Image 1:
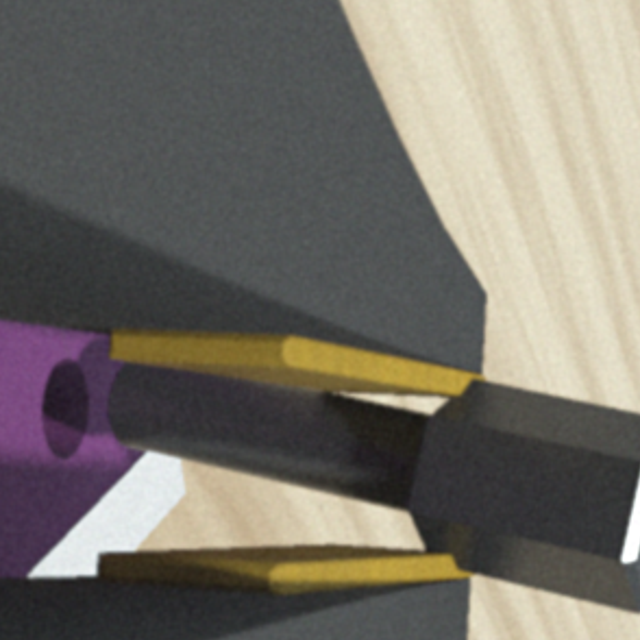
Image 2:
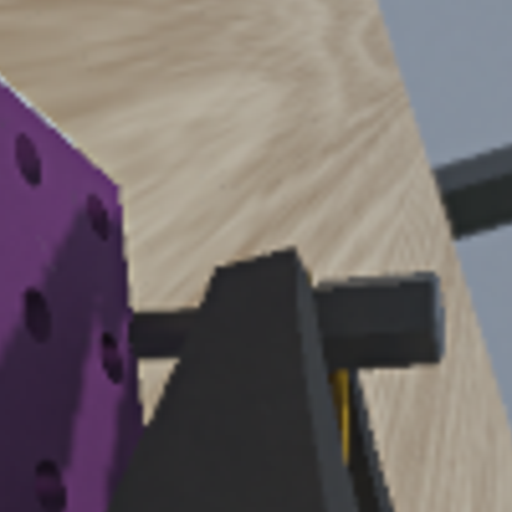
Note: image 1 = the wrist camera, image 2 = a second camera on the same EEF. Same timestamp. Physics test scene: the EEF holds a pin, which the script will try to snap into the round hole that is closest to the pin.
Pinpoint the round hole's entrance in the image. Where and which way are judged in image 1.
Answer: [65, 408]

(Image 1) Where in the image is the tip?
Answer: [132, 398]

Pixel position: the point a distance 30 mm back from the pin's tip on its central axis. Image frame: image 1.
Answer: [560, 495]

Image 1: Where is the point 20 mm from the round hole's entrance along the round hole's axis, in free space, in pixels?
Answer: [363, 423]

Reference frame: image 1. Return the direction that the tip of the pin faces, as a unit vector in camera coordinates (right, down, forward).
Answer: [-0.91, -0.20, 0.37]

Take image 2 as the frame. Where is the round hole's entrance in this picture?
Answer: [111, 358]

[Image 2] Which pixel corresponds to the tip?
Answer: [136, 335]

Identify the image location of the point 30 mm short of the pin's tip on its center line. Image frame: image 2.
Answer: [380, 321]

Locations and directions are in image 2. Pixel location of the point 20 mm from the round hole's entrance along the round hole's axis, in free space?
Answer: [263, 319]

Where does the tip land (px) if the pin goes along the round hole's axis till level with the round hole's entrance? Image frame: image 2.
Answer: [109, 342]

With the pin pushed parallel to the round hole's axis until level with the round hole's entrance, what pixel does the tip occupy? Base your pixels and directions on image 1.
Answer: [79, 395]

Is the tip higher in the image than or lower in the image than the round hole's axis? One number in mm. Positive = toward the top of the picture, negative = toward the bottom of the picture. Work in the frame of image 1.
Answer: 1

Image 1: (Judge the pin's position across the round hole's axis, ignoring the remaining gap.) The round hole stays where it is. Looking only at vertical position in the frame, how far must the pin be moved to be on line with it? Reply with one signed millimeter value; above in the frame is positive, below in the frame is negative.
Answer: -1 mm

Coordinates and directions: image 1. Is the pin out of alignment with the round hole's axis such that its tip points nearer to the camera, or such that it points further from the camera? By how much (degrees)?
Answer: further, 7 degrees

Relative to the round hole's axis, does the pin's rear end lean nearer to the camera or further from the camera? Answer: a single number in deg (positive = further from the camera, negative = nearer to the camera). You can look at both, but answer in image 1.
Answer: -7

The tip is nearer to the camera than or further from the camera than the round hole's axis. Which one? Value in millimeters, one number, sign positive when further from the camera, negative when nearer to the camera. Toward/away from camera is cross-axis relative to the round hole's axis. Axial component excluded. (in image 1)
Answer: 2

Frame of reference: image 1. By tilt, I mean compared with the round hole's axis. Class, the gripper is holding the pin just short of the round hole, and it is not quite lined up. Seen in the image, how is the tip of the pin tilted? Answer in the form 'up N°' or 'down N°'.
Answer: up 9°

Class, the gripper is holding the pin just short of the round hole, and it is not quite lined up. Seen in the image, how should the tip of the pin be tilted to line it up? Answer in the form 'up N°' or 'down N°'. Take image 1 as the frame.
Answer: down 9°
